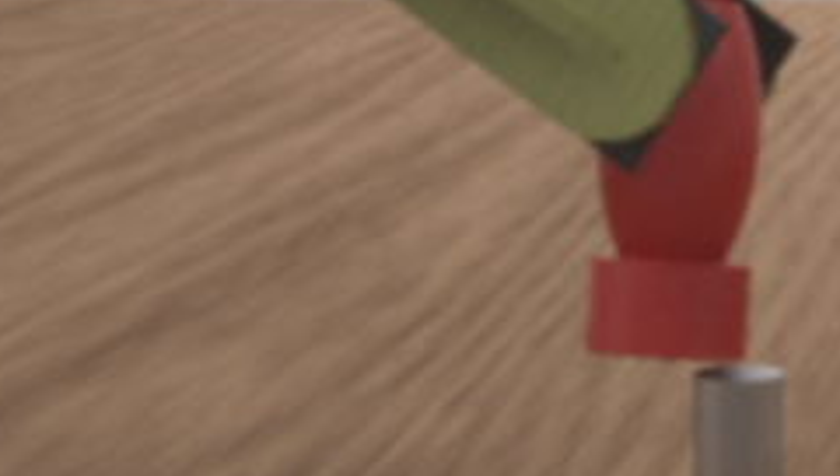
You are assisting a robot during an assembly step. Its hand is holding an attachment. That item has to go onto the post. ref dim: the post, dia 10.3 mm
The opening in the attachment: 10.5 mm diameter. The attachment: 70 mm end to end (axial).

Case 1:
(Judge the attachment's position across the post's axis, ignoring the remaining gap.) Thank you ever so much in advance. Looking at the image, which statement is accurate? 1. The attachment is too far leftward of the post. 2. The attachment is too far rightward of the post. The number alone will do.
1
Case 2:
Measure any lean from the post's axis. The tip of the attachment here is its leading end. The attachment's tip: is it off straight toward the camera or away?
Toward, by 8°.
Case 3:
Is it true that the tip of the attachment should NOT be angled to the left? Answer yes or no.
yes
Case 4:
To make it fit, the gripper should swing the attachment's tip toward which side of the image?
Right
